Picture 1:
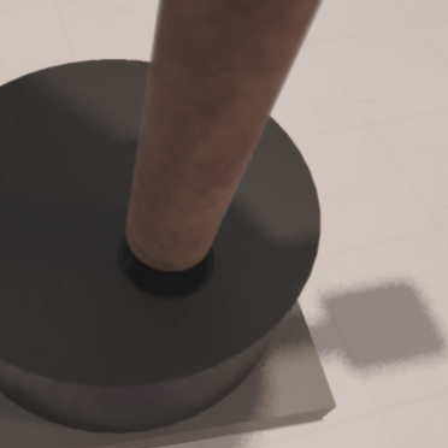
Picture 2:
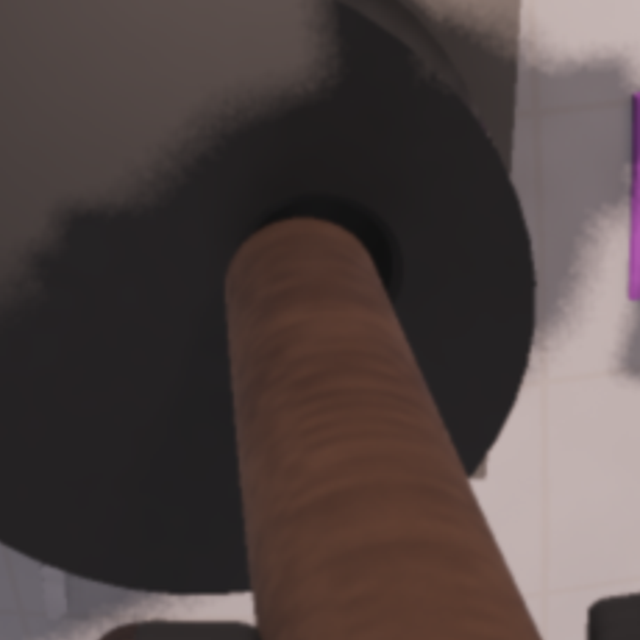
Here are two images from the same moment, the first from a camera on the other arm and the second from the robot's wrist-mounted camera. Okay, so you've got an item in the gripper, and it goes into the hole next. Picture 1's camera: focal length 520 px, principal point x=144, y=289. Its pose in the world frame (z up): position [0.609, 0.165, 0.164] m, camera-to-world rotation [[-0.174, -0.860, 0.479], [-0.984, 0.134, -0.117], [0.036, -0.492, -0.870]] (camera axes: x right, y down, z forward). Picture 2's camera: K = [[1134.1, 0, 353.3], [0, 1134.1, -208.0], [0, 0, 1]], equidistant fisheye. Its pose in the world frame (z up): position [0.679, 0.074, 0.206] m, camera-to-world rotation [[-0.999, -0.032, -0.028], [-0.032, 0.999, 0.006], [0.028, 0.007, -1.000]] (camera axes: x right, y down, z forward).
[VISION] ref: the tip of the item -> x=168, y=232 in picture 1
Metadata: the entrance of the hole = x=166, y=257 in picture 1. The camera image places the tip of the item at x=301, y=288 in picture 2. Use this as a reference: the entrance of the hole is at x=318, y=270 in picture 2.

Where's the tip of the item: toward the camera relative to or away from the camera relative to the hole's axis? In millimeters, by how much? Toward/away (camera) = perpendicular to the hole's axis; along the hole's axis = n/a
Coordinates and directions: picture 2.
toward, 0.6 mm
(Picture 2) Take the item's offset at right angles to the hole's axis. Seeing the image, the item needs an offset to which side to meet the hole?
The right
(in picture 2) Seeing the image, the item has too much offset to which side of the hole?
The left
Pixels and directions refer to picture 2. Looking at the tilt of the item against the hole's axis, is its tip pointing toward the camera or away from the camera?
away
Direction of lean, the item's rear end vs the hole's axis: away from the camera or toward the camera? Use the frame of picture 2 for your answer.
toward
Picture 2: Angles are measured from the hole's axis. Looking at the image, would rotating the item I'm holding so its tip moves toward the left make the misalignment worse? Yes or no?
Yes
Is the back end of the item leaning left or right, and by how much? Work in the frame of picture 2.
Right, 6.1°
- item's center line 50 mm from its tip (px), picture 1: x=217, y=69
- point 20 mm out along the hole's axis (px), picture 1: x=173, y=207
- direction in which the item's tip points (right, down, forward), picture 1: [-0.11, 0.40, 0.91]
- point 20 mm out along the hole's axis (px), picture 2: x=318, y=334
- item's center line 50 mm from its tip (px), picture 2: x=349, y=476
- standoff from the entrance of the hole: 7.3 mm
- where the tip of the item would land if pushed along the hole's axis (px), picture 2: x=301, y=266
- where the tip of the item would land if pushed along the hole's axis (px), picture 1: x=166, y=249
